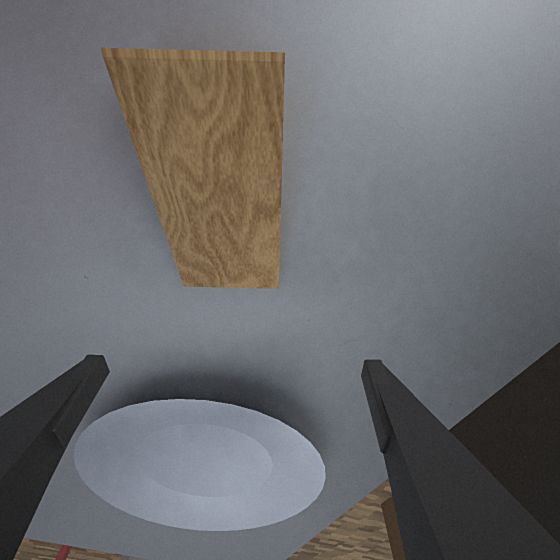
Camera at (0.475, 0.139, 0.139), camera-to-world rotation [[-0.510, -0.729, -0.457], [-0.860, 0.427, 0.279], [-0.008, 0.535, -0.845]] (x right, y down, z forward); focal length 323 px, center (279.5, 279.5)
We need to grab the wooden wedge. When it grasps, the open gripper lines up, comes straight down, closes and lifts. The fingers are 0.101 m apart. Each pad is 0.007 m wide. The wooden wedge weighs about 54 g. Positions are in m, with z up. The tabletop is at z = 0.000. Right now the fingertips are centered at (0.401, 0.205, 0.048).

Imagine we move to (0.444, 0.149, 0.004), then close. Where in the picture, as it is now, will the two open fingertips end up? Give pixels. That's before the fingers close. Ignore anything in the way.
(174, 165) and (425, 170)

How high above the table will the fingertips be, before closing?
0.004 m

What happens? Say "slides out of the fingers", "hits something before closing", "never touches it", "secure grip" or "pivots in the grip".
hits something before closing

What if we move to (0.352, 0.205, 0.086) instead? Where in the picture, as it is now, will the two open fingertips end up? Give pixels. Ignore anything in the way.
(160, 520) and (435, 525)
